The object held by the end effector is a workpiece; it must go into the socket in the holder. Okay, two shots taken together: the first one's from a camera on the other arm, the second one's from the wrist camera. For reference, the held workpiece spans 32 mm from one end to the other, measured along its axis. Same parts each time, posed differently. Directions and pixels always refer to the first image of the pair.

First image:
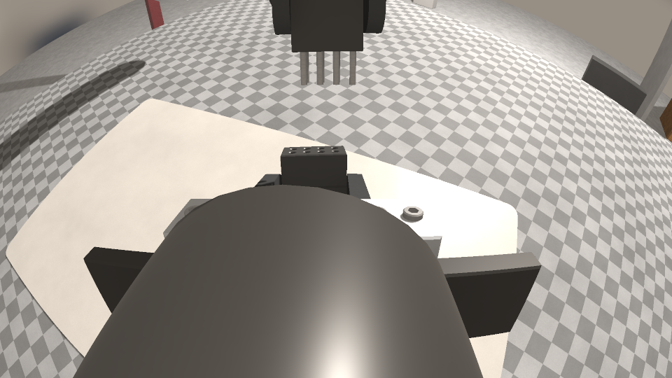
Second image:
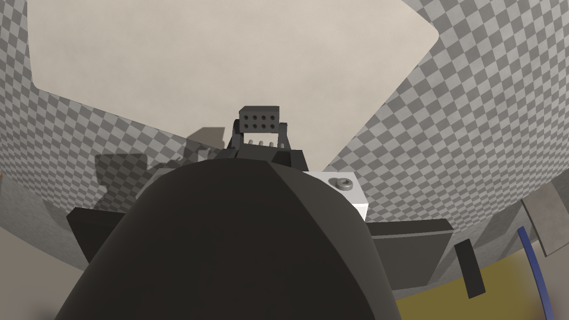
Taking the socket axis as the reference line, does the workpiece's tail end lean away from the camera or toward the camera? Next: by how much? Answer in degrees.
6.4 degrees toward
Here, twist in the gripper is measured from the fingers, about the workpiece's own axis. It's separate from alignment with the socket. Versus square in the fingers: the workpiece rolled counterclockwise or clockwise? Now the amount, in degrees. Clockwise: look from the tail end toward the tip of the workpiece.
6.6 degrees clockwise
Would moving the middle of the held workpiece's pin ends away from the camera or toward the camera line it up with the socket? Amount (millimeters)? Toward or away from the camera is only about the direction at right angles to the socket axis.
8 mm away
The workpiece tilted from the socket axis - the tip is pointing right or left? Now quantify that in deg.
0.4 degrees right
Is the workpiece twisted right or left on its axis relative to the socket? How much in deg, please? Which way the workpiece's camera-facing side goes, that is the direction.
6.6 degrees left
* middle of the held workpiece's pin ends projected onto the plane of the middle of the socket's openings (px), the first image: (329, 155)

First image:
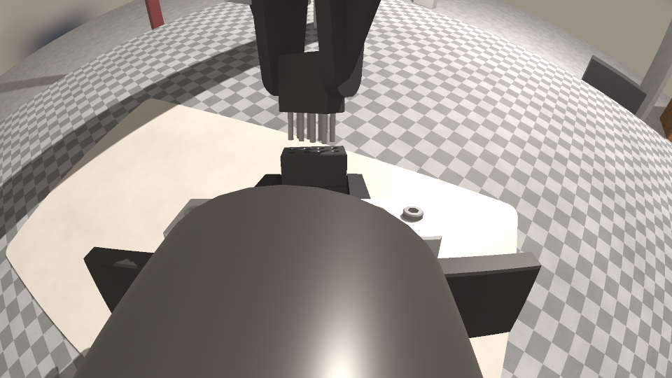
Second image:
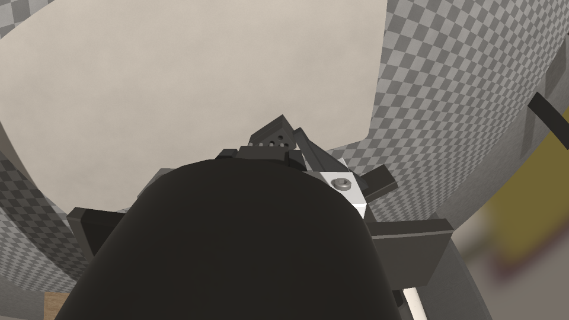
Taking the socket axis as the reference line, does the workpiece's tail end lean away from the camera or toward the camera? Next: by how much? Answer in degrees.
2.7 degrees away
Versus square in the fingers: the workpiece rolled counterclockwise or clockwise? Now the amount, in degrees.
0.0 degrees
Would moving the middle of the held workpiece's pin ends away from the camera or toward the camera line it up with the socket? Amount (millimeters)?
2 mm toward
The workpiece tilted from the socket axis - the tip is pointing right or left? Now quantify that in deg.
1.4 degrees left
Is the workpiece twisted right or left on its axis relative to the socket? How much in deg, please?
35.6 degrees left
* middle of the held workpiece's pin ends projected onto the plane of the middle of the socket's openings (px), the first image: (311, 148)

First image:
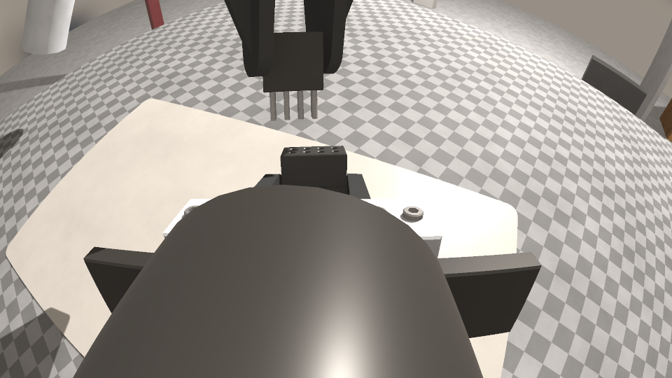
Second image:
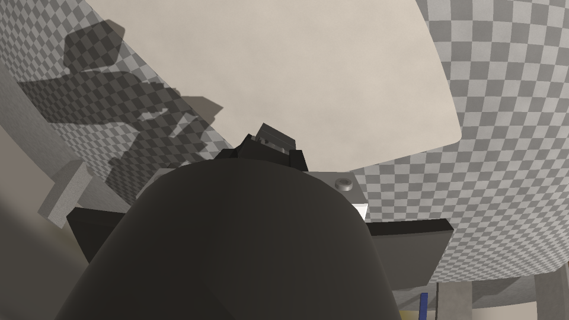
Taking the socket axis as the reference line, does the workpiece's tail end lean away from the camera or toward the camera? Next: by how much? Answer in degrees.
0.0 degrees
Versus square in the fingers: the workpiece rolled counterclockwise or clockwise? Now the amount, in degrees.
23.8 degrees clockwise
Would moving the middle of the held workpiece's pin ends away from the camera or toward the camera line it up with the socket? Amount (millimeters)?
7 mm toward
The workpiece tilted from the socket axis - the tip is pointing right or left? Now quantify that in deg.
0.0 degrees
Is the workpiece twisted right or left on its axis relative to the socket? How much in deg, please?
5.3 degrees right
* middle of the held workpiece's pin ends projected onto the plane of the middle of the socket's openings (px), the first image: (295, 146)
